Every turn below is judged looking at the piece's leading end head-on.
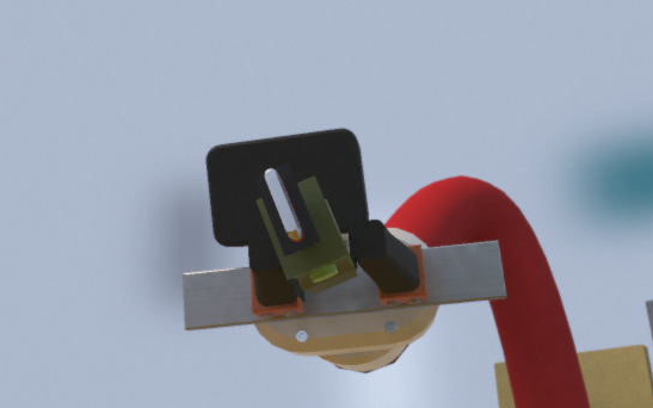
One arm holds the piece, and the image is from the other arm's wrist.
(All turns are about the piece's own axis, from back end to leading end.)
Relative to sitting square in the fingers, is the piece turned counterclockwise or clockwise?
Counterclockwise
